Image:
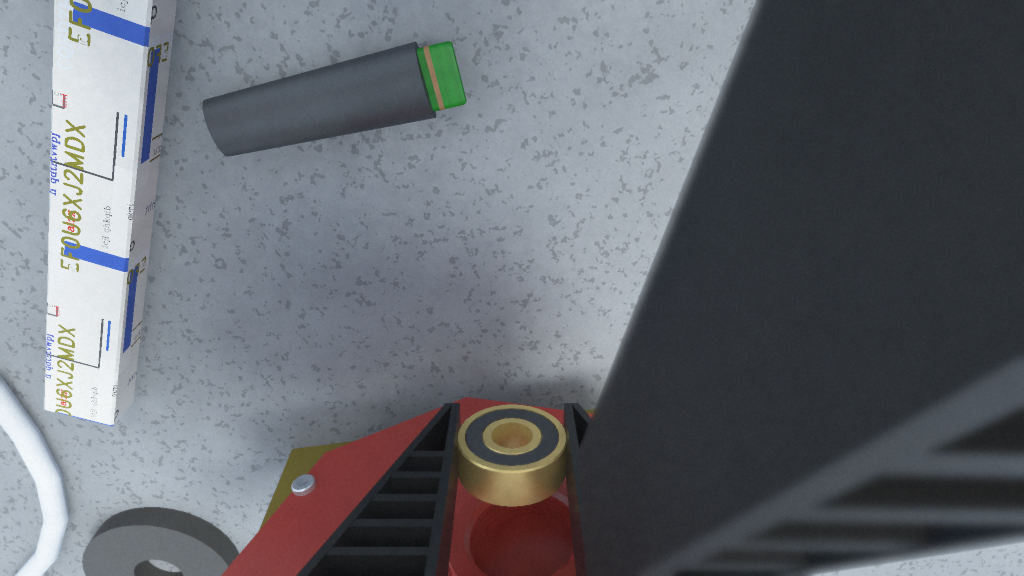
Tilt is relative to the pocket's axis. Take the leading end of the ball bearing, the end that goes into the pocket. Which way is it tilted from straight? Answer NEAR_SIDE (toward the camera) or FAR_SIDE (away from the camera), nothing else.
NEAR_SIDE
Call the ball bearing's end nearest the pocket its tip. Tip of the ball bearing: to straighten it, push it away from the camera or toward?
Away
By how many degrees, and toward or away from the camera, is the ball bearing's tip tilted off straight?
4 degrees, toward the camera.
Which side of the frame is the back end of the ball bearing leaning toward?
Right
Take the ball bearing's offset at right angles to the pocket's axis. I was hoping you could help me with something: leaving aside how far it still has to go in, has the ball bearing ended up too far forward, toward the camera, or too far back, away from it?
back
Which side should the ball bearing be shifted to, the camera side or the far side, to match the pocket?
The camera side, 5 mm.
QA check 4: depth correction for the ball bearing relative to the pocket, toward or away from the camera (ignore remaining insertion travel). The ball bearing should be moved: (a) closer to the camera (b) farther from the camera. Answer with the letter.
a
